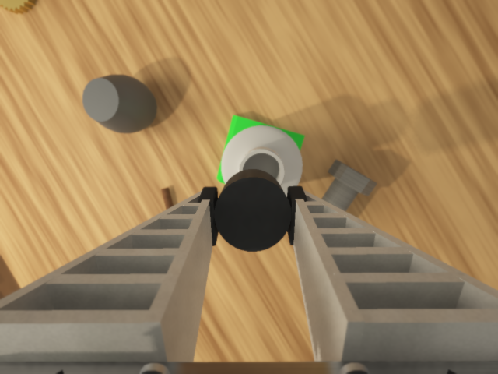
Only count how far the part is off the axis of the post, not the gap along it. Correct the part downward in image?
No
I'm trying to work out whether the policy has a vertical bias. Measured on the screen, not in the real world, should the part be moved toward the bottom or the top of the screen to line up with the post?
Top
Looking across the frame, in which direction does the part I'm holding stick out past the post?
To the left.
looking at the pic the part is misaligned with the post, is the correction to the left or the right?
to the right
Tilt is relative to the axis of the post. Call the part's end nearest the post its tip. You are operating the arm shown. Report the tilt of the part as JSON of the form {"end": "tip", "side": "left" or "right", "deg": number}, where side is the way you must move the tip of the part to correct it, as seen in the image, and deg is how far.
{"end": "tip", "side": "right", "deg": 2.1}
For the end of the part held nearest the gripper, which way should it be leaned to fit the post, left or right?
left
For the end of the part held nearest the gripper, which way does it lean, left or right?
right
